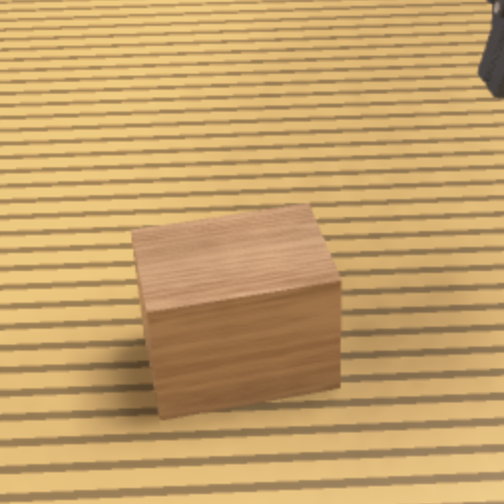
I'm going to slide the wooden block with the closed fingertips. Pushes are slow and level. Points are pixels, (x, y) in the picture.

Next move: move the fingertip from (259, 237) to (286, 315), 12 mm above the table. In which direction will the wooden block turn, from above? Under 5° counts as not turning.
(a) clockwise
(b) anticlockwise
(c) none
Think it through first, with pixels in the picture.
In the picture, it goes mostly down.
The center of mass is at (236, 309). Projected to the push's height, it's at (238, 342).
The push's line passes right of the center of mass.
Pushing down, right of the center of mass, turns it clockwise.
Answer: a
